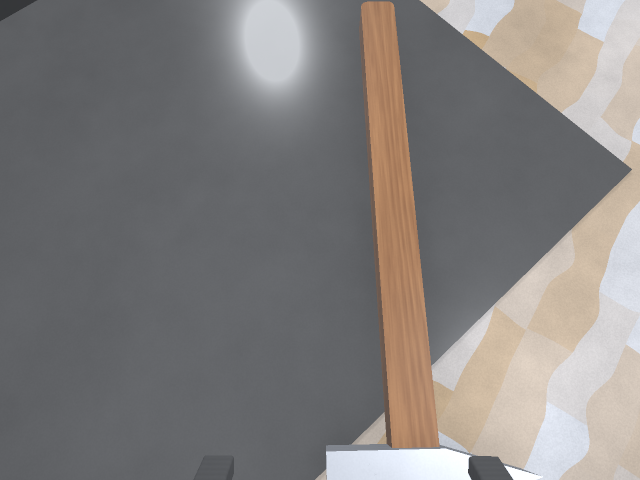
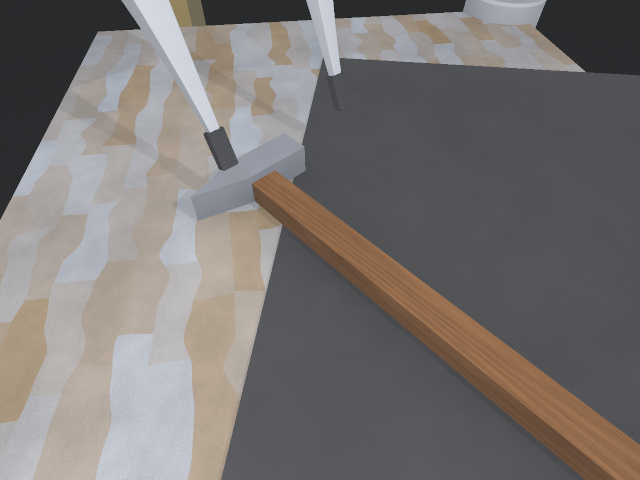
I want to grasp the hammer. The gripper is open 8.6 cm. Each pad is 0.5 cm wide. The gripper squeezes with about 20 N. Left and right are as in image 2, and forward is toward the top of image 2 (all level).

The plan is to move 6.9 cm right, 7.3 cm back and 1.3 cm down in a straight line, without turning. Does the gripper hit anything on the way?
No.
